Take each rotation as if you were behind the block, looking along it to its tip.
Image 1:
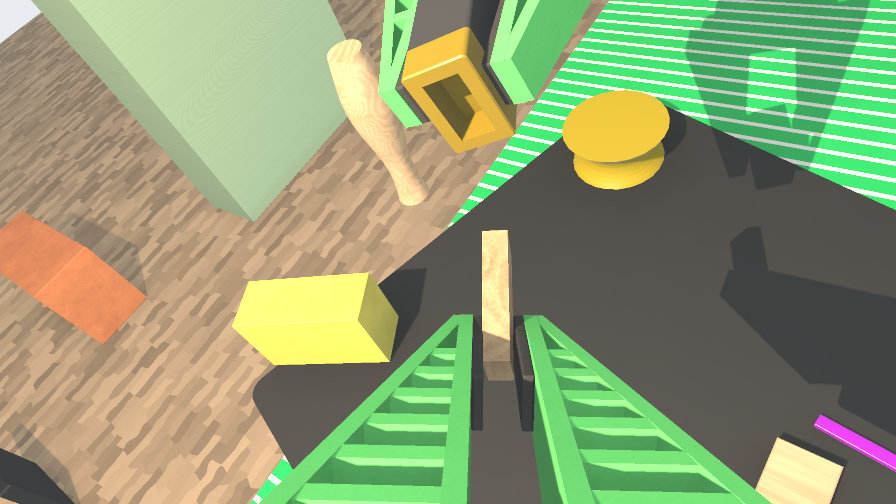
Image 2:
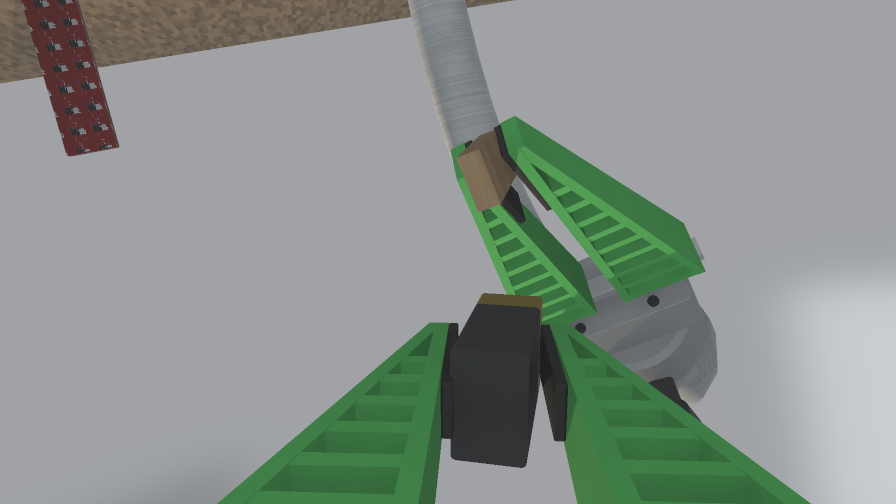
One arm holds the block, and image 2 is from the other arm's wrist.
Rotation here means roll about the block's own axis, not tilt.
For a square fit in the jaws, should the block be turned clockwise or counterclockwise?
Clockwise
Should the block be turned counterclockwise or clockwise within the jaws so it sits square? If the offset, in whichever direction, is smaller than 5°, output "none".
Clockwise
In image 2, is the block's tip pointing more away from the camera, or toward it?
Toward
